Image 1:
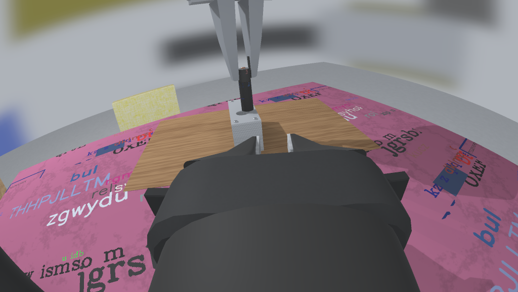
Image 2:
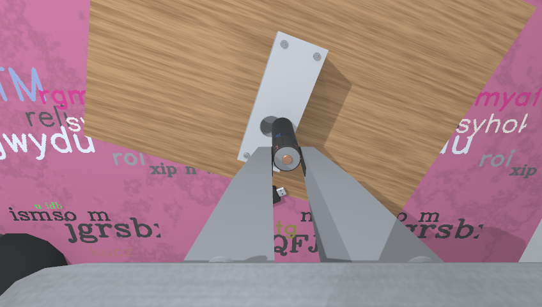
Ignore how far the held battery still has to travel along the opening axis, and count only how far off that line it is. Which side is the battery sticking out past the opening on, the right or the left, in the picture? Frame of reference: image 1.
right

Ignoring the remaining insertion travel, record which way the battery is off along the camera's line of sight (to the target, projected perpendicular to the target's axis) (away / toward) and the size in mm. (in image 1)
Away, 3.2 mm
